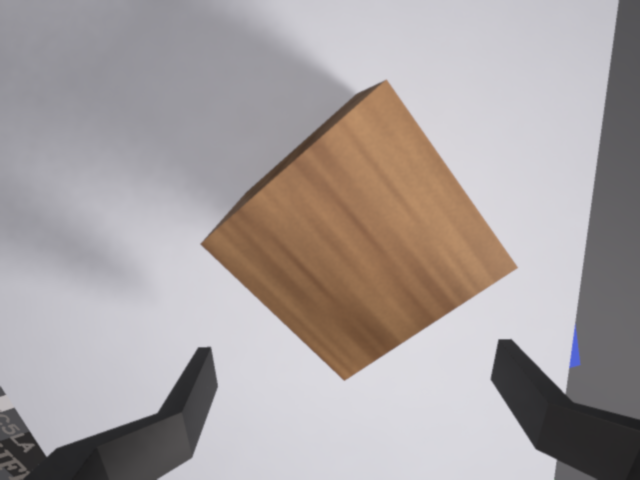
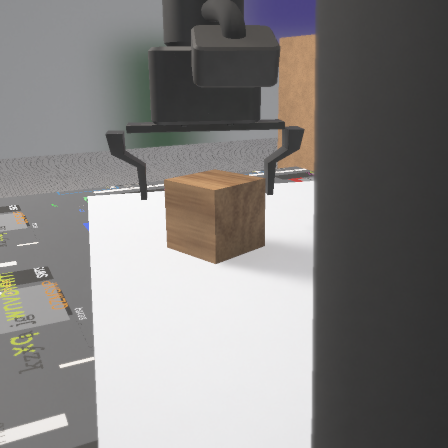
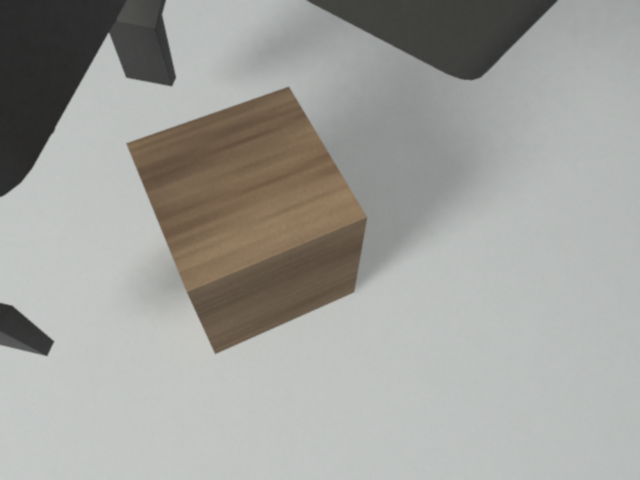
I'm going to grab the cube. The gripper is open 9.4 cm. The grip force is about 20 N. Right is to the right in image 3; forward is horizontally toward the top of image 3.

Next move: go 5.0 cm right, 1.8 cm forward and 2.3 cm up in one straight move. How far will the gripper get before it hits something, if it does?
About 4.3 cm
